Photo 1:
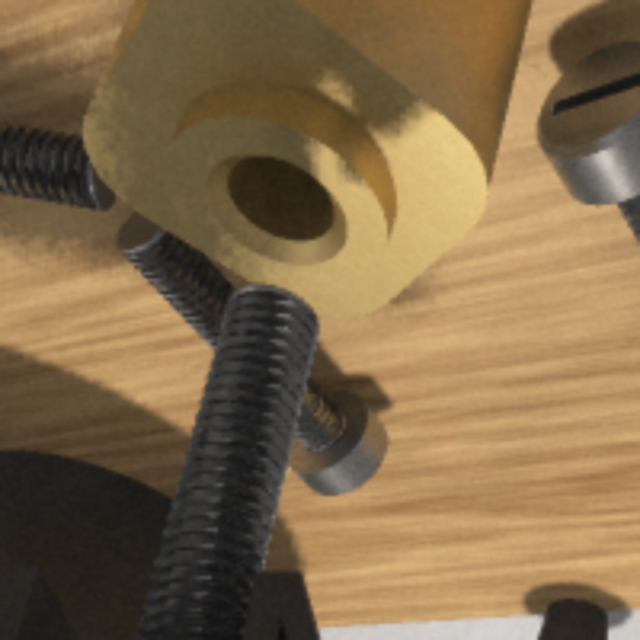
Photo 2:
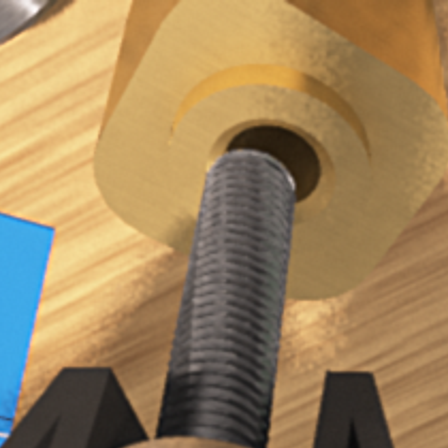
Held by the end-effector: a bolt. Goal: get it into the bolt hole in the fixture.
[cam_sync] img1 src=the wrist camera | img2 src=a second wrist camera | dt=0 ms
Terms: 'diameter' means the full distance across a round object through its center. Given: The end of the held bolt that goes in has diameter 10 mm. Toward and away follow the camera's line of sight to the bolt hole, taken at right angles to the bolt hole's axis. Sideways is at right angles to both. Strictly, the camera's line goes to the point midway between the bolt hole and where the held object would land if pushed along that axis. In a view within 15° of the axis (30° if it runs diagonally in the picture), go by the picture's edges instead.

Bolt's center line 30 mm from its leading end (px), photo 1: [213, 555]
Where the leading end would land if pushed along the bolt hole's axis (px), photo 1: [296, 246]
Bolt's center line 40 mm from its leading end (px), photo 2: [214, 426]

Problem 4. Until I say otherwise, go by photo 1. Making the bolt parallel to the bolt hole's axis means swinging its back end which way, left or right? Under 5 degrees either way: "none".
none

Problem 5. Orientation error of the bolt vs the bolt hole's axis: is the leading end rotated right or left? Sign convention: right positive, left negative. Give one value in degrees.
-2
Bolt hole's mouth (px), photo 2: [272, 174]
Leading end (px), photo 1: [275, 314]
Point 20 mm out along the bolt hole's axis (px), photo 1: [229, 361]
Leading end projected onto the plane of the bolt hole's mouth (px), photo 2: [254, 141]

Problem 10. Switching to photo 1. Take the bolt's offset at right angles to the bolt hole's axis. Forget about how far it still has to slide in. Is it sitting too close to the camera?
No

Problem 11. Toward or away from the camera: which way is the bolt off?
Away from the camera
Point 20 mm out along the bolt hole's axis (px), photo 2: [267, 272]
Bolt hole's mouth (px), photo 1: [277, 212]

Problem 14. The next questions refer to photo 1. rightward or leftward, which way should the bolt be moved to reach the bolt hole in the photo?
leftward

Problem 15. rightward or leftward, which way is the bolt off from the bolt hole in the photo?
rightward
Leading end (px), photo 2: [251, 185]

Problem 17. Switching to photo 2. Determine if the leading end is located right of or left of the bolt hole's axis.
Left

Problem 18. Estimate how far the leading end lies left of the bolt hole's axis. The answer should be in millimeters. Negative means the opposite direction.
2.3
